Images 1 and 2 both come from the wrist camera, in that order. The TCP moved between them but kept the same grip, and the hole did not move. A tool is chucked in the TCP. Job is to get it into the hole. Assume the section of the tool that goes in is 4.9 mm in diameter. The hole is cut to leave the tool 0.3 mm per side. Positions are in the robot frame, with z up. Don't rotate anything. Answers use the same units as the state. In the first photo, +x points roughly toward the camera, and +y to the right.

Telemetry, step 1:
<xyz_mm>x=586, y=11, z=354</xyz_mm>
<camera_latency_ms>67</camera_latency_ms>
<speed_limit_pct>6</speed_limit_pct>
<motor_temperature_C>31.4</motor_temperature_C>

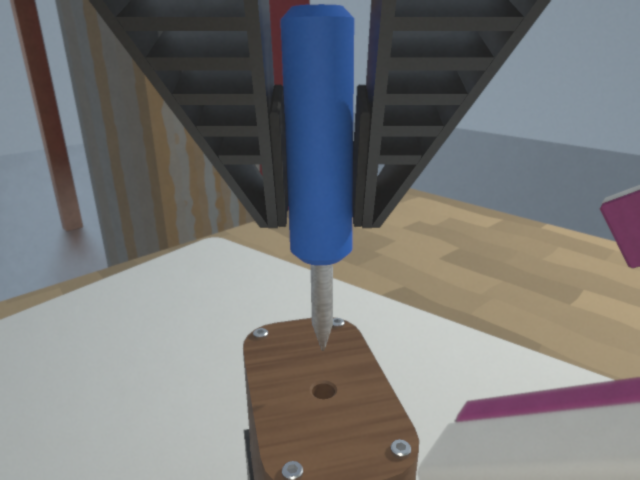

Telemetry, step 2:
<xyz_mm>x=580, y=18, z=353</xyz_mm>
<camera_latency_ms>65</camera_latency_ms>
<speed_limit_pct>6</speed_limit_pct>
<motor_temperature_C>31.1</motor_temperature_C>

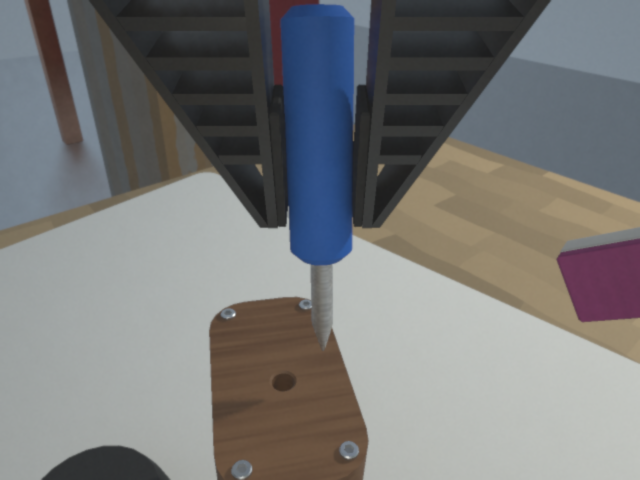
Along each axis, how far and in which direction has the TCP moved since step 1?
x=-6, y=7, z=-1
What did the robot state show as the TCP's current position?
x=580, y=18, z=353
